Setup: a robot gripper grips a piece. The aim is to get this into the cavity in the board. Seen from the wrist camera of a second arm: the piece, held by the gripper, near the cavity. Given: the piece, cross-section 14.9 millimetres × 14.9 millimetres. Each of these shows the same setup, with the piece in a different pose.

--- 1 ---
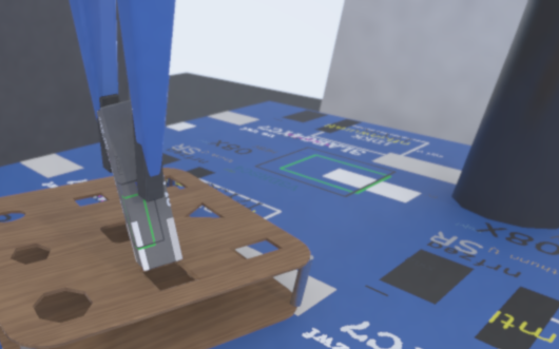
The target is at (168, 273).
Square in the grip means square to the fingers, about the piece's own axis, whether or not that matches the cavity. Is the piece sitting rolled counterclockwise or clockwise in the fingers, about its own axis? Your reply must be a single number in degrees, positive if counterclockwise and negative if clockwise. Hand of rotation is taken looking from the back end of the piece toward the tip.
-12
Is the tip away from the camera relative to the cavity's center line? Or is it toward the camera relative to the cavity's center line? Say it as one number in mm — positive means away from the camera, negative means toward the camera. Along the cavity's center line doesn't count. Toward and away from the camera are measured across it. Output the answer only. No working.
0
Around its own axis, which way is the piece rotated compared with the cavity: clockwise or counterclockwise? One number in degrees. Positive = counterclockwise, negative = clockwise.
-13
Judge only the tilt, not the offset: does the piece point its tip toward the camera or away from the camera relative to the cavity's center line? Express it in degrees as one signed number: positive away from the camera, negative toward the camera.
-14

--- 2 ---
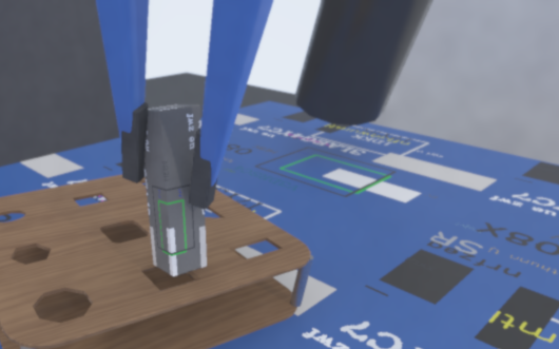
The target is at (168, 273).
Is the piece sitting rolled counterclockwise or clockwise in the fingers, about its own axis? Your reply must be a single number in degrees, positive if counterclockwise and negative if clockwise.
-32
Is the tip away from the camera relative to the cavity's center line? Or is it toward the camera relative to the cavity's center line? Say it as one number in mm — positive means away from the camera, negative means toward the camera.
0
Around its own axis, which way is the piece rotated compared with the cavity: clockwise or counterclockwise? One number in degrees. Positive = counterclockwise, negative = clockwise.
+1
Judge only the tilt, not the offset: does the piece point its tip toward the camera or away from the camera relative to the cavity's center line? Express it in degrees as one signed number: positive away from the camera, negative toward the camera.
-10

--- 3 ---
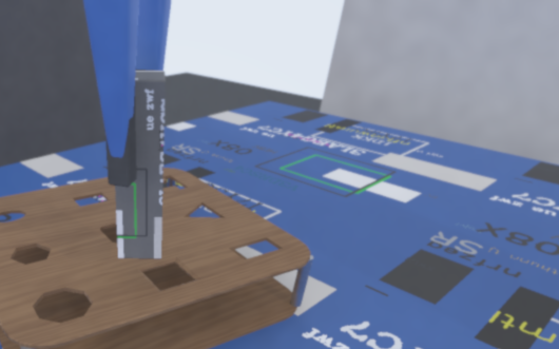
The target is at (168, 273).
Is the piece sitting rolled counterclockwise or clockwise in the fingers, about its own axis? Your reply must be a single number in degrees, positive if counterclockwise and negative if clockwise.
+16
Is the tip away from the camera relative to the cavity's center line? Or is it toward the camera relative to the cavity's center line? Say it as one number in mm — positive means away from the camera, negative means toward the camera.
-6
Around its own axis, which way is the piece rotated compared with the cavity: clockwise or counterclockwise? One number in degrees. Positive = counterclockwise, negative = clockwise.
-29
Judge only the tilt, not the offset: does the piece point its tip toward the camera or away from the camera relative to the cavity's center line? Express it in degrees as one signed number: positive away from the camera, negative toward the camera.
0

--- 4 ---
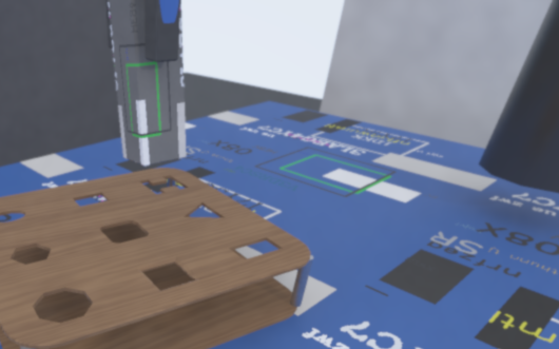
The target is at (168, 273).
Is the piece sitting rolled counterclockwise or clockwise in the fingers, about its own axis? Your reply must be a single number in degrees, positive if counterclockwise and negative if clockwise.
0
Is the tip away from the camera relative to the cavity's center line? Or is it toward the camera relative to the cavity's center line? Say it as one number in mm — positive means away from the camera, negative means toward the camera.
-3
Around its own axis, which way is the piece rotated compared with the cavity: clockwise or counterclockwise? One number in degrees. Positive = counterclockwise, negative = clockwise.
0
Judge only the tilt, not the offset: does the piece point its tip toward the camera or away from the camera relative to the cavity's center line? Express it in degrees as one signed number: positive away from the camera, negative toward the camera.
-6

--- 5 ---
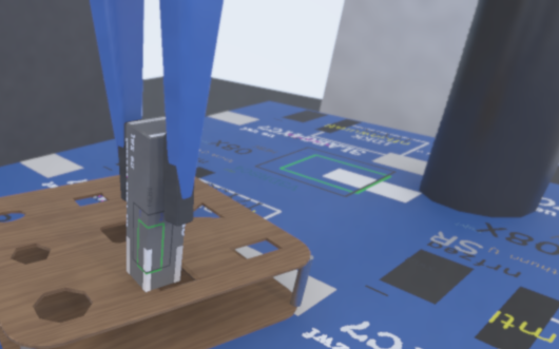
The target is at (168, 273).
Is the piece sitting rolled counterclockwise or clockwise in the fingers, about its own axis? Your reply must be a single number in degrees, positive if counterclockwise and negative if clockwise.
-7
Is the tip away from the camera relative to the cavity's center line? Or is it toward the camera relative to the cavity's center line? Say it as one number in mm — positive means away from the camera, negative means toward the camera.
-3
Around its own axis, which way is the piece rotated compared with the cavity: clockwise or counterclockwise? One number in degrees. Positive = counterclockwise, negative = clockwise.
+2
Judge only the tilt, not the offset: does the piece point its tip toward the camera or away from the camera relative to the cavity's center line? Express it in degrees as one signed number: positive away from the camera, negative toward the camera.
+3

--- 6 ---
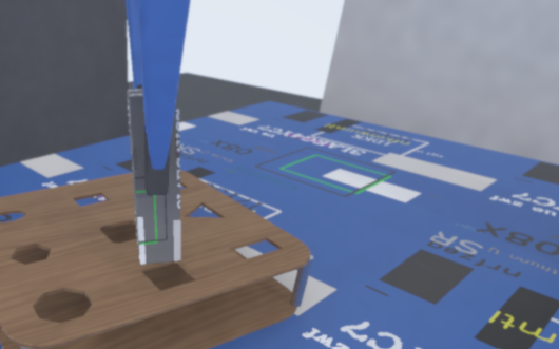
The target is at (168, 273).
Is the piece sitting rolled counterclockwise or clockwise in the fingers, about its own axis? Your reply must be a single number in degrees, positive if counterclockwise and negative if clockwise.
-2
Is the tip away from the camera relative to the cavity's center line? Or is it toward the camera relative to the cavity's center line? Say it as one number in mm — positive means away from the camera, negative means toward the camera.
0
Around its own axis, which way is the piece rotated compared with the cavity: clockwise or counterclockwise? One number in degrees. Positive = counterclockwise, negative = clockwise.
-22
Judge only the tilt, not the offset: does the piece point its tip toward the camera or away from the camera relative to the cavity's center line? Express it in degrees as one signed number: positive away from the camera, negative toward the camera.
-5

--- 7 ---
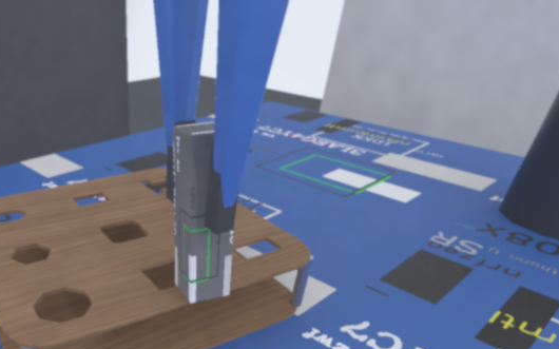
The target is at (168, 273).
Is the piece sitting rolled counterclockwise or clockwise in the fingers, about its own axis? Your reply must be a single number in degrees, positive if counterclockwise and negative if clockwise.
-10
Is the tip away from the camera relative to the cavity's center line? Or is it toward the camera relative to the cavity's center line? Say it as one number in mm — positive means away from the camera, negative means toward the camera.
-11
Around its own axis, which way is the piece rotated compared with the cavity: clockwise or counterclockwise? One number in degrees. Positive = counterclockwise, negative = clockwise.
-10
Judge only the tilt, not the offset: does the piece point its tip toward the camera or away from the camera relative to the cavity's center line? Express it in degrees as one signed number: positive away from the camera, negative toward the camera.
-4

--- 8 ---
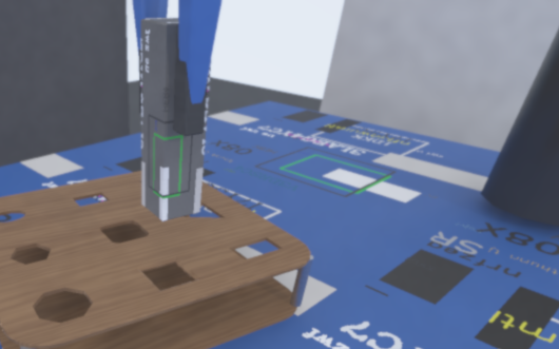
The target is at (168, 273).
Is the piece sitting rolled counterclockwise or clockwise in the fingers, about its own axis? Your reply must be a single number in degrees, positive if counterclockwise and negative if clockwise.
0
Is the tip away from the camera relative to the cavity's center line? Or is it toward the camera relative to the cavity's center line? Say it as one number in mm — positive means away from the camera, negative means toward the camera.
0
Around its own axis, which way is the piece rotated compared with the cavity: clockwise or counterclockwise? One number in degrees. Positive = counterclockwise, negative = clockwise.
0
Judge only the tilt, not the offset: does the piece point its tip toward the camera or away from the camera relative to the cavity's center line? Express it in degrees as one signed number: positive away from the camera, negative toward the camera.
0
